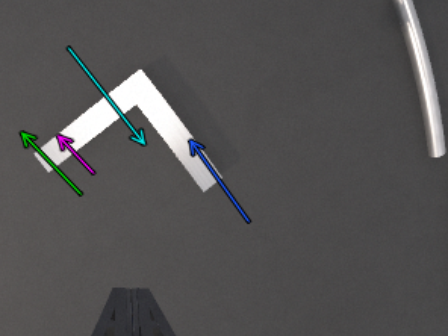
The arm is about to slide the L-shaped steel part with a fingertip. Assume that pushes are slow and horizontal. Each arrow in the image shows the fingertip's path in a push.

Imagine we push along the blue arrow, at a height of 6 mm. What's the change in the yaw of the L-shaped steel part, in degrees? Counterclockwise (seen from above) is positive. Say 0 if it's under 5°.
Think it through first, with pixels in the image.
The push goes from (248, 221) to (190, 141).
In the image, it goes mostly up.
The center of mass is at (133, 129).
The push's line passes right of the center of mass.
Pushing up, right of the center of mass, turns it counterclockwise.
Answer: 13
